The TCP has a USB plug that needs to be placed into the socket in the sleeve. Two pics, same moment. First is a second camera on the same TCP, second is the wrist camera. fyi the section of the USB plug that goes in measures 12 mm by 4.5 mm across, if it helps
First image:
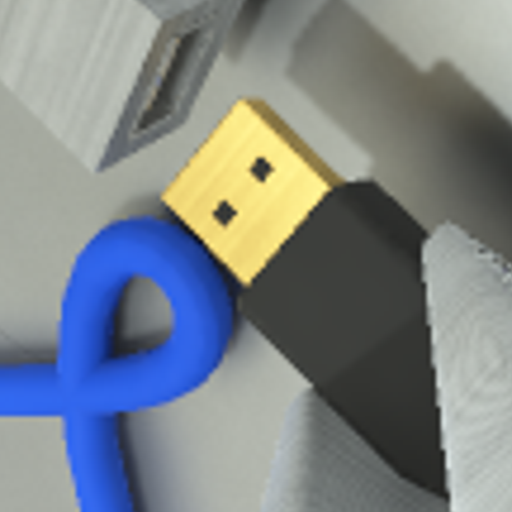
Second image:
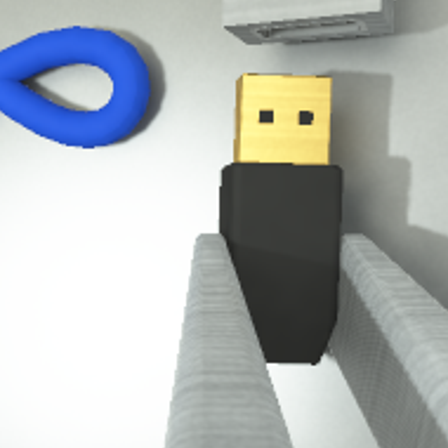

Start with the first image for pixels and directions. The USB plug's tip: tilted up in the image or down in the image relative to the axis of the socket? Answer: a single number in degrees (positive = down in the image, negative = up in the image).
-1
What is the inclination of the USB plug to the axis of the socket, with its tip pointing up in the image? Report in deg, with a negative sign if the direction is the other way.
1
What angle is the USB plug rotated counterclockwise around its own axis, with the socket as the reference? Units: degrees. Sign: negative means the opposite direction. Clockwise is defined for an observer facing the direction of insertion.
-28
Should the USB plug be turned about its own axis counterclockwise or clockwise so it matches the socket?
Counterclockwise
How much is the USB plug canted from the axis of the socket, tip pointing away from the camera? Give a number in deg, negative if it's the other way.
-1
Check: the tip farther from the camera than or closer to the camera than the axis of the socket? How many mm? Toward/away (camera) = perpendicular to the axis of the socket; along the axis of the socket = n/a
Farther, 2.5 mm
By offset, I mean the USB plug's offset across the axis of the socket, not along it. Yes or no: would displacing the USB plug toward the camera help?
Yes
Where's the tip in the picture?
[209, 146]
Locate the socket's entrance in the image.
[173, 77]
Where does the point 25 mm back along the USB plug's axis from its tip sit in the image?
[406, 344]
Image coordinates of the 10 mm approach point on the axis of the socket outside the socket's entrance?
[250, 152]
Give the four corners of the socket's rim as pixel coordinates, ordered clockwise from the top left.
[176, 38], [215, 17], [171, 113], [132, 135]
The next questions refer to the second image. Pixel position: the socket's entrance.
[308, 29]
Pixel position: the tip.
[283, 77]
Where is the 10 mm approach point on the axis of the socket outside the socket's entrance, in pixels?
[307, 104]
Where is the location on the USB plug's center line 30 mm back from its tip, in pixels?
[274, 298]
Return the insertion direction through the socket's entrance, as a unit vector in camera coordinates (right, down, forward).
[0.02, -1.00, -0.01]
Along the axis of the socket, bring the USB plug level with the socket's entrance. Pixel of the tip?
[284, 32]
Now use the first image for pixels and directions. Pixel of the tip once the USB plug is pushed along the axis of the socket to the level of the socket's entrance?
[163, 101]
